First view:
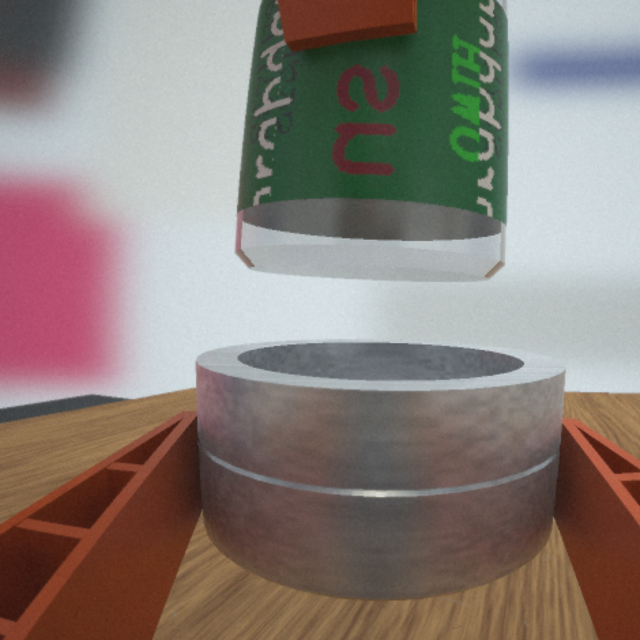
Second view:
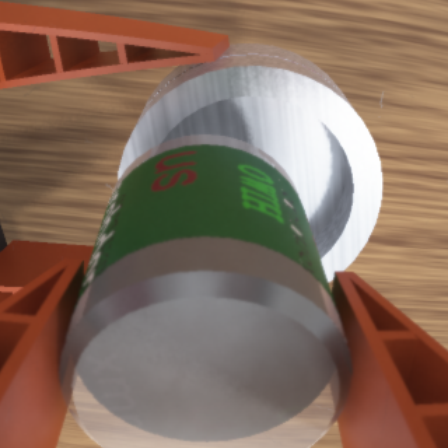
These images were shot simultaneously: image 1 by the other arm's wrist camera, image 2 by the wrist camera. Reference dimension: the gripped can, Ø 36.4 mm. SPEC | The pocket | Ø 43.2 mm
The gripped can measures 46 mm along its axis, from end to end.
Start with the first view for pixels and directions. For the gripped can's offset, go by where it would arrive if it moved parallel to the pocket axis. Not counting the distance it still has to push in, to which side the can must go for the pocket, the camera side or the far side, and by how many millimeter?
To the far side, 8.7 mm.
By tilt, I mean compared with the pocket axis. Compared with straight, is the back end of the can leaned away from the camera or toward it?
Away from the camera
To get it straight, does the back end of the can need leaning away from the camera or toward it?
Toward the camera
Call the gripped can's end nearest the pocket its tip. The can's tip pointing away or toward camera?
toward
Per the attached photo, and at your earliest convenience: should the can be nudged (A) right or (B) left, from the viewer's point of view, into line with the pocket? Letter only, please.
A
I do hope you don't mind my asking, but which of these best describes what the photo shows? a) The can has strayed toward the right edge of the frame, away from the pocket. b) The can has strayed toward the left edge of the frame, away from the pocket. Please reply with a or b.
b
